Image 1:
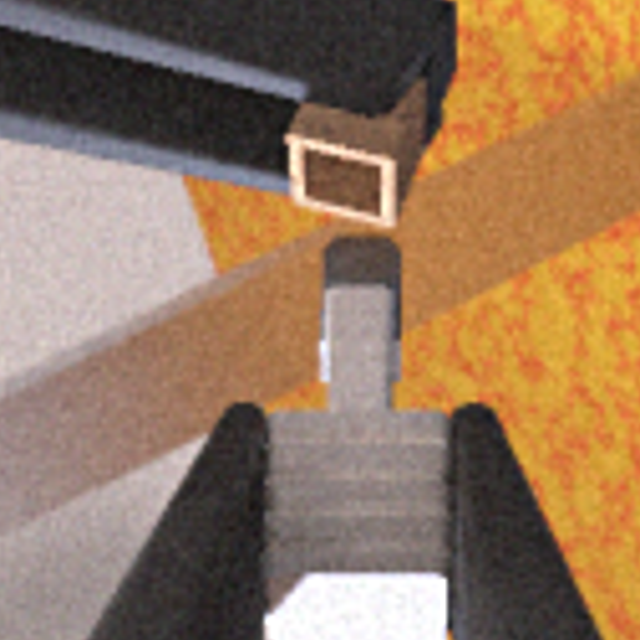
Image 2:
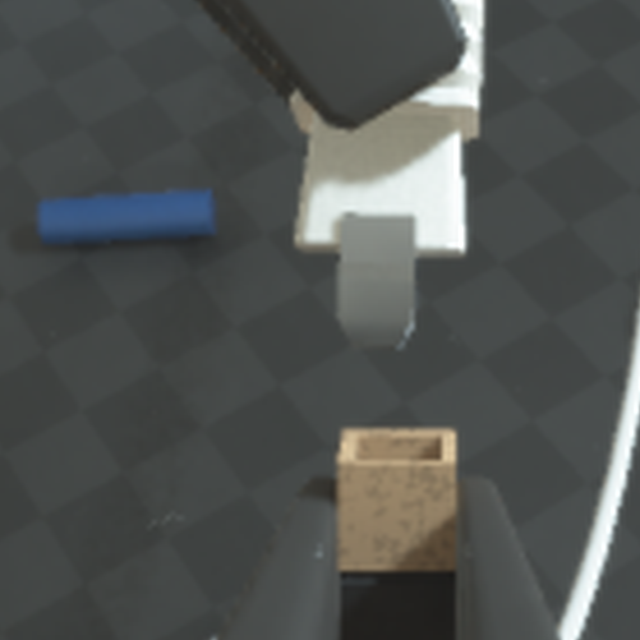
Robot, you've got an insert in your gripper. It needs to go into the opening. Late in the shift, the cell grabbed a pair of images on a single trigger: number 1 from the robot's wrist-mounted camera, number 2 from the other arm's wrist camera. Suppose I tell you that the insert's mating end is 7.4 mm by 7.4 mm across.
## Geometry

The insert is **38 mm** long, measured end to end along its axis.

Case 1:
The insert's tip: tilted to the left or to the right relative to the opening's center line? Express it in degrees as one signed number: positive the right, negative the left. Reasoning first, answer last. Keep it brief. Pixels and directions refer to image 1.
Tip at (362, 248)
30 mm back along its center line: (359, 528)
If it were straight, that would be at (257, 507)
The difference has a component of 101.8 px to the right
At about 11.14 px/mm, that's 101.8 / 11.14 = 9.1 mm
Its rear end leans asin(9.1 / 30) = 18° that way, so its tip points to the left
=> -18

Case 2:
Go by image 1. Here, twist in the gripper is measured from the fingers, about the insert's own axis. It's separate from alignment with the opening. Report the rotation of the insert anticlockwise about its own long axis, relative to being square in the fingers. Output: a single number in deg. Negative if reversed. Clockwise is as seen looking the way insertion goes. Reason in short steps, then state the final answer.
Across its tip, its midline runs from (338, 248) to (386, 248)
Square in the fingers, that would run from (338, 248) to (386, 248)
So it's rolled about 0°
=> 0

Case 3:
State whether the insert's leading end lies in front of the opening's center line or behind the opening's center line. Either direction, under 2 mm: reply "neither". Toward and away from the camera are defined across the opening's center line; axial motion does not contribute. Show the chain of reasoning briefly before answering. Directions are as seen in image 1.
Image 1: tip at (362, 248), opening at (341, 182)
Image 2: tip at (375, 346), opening at (398, 447)
Let g be the gap along the axis, d the offset away from image 1's camera, and s the offset to the right in image 1
s ≈ 4.5 mm
In image 1 it looks 5.1 mm out along the axis: 0.81 g + 0.58 d - 0.01 s = 5.1
In image 2 it looks -2.2 mm across the axis (right is positive): 0.96 d + 0.29 s = -2.2
Solving: g = 9.0 mm, d = -3.7 mm
=> in front
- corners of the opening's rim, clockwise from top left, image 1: (300, 146), (379, 165), (381, 217), (305, 198)
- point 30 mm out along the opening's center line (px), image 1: (239, 424)
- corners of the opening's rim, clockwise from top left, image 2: (356, 435), (441, 435), (441, 459), (352, 459)
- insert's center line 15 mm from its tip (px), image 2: (382, 198)
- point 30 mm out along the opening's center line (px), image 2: (396, 140)
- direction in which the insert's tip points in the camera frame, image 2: [-0.04, 0.99, -0.10]
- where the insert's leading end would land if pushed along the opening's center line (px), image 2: (376, 432)
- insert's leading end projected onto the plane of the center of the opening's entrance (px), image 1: (390, 179)
